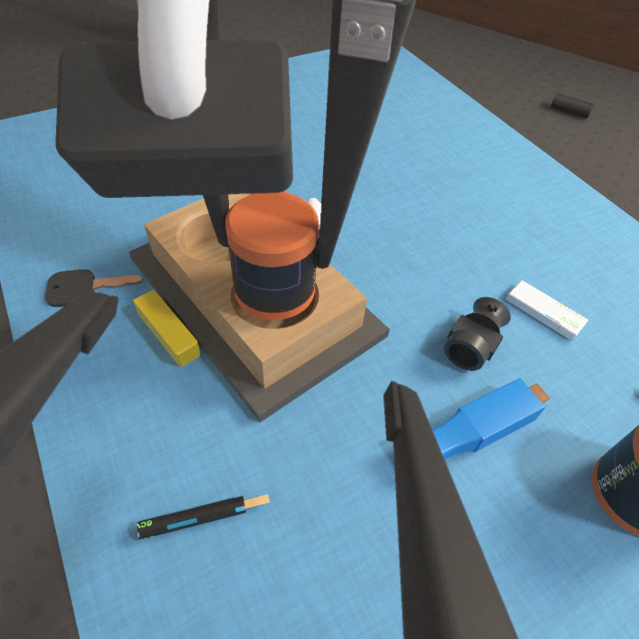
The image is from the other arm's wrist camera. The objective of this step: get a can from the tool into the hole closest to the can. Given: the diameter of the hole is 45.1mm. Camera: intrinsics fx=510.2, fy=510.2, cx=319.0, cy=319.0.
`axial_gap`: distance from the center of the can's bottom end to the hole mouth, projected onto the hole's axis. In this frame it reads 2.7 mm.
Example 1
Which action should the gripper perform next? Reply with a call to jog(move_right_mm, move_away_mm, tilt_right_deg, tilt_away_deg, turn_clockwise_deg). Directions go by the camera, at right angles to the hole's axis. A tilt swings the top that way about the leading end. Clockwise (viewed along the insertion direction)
jog(0.0, -0.1, 0, 0, 0)
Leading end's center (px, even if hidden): (274, 290)
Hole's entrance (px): (275, 294)
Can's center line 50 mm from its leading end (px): (272, 221)
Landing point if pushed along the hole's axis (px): (275, 293)
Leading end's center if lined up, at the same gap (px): (274, 290)
